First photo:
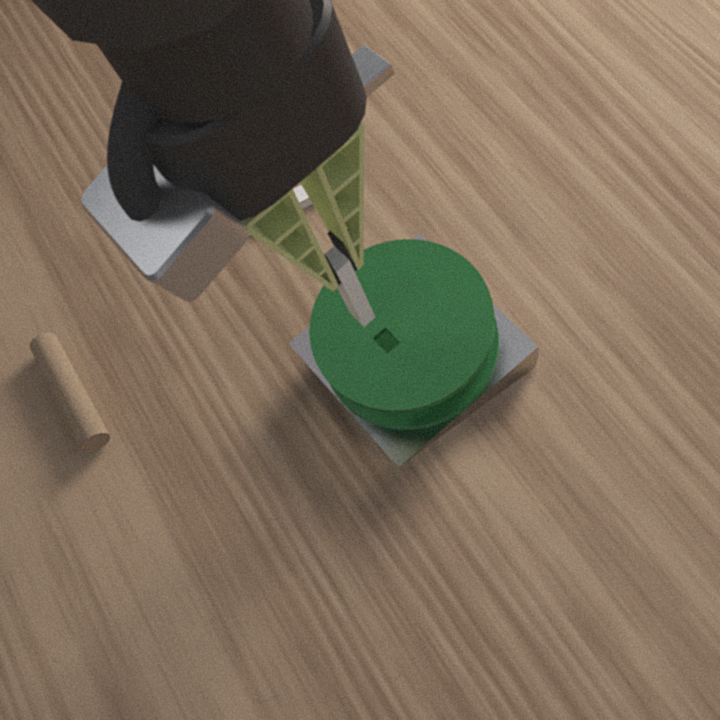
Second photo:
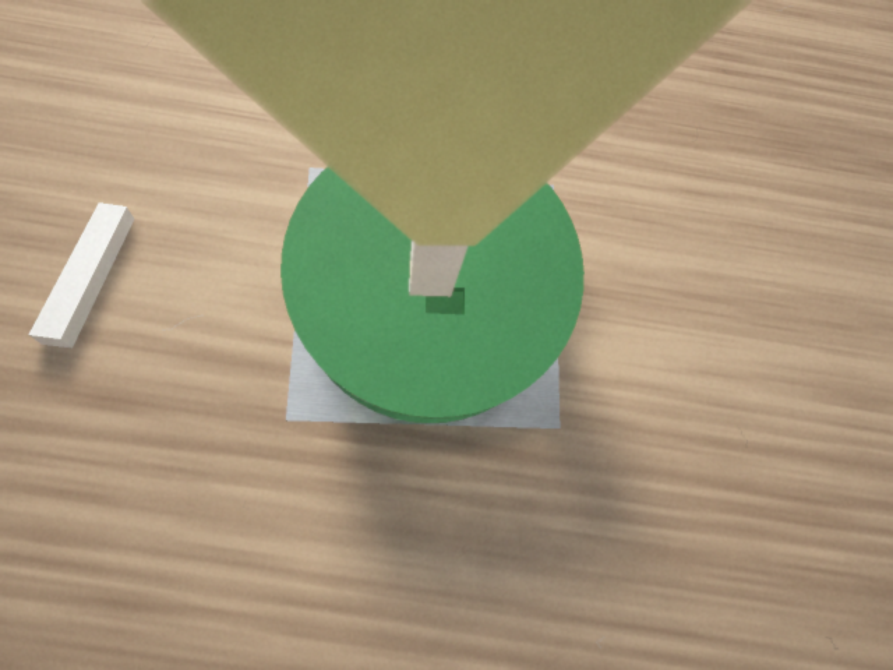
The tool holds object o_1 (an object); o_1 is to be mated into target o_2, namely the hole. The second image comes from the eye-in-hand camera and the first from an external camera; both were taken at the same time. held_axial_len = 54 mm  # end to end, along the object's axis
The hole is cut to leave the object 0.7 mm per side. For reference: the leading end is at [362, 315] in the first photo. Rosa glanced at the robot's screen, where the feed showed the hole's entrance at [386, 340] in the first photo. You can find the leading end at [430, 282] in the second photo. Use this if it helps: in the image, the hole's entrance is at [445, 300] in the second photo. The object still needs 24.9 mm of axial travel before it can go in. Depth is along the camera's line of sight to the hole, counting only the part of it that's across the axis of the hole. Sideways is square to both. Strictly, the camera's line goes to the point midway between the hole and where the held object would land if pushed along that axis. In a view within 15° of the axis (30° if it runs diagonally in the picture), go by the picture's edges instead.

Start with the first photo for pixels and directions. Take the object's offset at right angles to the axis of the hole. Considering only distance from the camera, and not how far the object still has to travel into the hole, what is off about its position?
It is too far from the camera
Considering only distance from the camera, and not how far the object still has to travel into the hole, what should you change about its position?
Move it closer to the camera
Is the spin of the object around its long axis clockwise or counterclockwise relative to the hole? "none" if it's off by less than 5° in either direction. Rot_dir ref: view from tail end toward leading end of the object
none
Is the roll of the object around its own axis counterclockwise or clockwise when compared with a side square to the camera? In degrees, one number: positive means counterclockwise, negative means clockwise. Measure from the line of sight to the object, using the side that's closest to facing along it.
17
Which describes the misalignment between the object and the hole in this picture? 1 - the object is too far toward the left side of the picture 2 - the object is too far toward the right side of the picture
1
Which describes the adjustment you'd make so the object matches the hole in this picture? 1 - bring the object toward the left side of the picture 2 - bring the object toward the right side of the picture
2
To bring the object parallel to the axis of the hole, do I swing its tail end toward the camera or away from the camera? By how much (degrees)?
0°
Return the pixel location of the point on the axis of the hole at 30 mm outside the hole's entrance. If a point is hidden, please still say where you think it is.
[374, 313]
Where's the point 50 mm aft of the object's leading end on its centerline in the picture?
[337, 263]
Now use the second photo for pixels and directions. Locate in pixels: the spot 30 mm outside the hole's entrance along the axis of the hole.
[456, 263]
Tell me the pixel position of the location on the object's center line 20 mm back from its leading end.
[436, 250]
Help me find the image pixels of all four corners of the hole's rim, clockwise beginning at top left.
[426, 285], [464, 287], [464, 314], [425, 312]
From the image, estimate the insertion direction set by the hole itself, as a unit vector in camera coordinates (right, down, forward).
[-0.09, 0.23, 0.97]
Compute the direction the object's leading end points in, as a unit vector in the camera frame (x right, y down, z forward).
[-0.09, 0.23, 0.97]
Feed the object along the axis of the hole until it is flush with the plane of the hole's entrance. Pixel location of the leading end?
[424, 310]
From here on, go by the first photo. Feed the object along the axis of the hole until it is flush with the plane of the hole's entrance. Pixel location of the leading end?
[373, 336]
